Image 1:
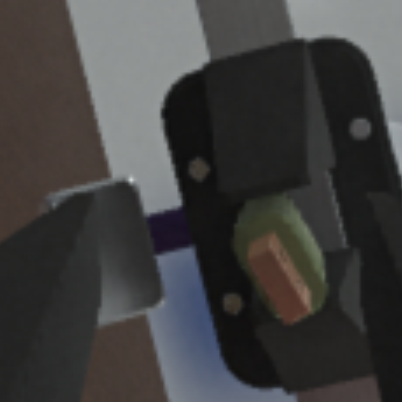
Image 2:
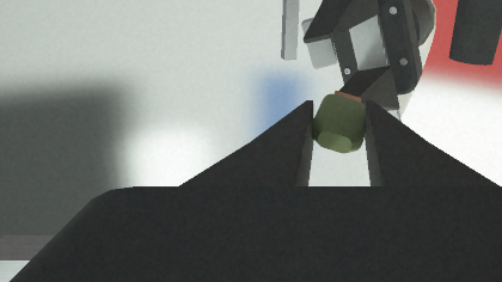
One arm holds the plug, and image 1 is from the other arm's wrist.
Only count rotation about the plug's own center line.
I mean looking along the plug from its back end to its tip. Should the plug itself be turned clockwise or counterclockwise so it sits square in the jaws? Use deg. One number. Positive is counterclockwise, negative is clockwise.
16
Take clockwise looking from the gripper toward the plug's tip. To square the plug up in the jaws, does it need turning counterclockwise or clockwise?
counterclockwise
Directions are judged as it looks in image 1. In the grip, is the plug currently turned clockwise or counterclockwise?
counterclockwise
